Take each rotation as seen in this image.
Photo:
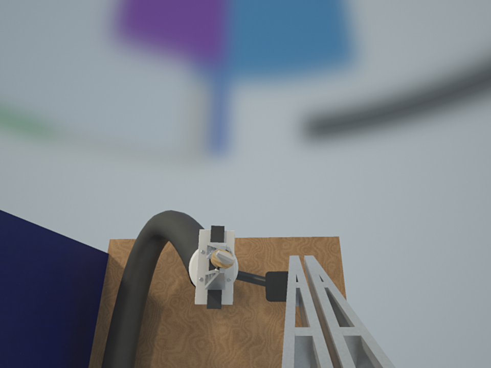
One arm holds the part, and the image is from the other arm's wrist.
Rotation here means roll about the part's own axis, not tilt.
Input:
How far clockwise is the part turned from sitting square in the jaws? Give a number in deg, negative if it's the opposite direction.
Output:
22.9
